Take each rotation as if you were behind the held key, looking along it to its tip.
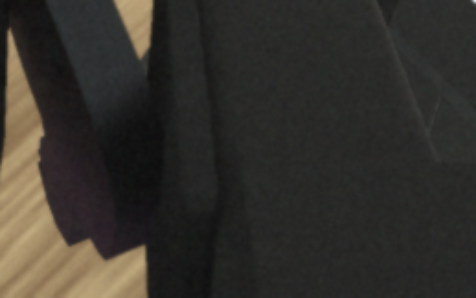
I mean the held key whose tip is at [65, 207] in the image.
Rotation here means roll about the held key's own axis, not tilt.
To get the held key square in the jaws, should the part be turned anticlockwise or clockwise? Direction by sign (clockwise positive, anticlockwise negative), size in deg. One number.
24.3

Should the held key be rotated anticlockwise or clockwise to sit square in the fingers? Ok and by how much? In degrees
24.3° clockwise
